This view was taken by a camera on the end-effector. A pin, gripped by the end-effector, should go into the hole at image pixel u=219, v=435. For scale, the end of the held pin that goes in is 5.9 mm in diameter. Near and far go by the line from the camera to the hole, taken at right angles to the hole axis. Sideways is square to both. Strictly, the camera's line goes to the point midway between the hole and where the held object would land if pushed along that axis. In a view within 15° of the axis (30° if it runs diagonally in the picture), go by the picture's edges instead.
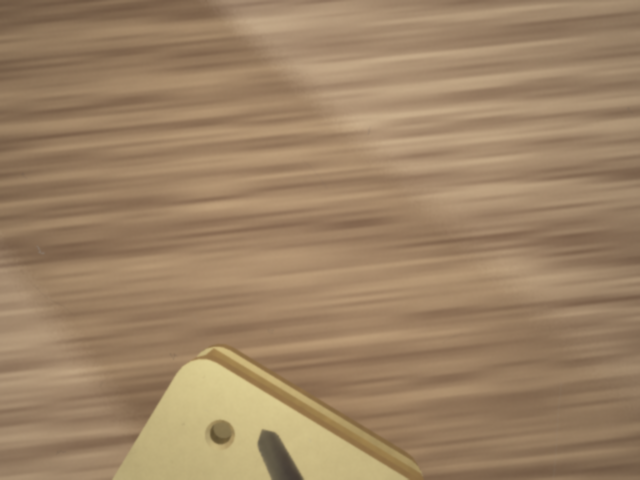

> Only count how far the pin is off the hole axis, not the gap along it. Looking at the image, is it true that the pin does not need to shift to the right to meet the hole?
Yes

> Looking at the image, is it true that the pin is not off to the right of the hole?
No

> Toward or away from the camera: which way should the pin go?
Away from the camera

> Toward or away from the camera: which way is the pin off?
Toward the camera

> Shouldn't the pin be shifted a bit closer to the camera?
No

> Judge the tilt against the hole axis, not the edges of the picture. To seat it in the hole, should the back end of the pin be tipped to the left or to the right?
left

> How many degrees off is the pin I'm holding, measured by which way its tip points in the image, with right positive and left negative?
-15°
